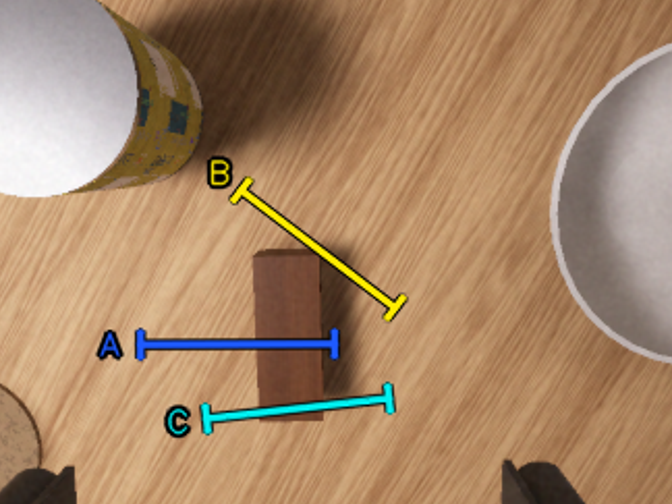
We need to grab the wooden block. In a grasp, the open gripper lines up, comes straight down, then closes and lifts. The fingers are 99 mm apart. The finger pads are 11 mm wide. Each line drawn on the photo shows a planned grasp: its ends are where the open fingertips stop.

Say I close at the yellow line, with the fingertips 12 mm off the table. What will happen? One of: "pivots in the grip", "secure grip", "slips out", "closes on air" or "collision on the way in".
slips out
